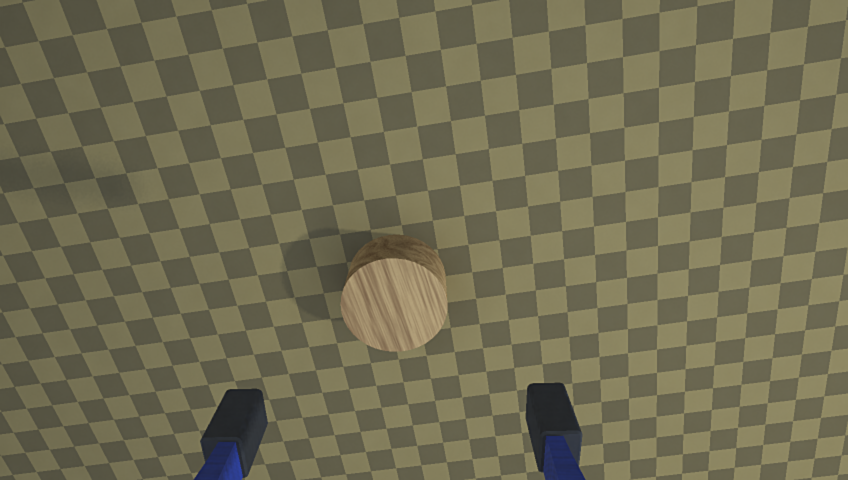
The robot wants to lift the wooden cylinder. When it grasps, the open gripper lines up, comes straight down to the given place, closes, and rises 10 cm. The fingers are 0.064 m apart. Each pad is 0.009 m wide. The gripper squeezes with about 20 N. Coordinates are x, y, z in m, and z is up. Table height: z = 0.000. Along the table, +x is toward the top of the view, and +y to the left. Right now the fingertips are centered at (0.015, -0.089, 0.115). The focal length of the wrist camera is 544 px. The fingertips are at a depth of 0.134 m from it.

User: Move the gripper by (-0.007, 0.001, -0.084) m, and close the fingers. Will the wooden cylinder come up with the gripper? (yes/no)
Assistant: no

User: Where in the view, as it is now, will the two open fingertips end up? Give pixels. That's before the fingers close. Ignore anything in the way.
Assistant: (323, 276) and (486, 272)
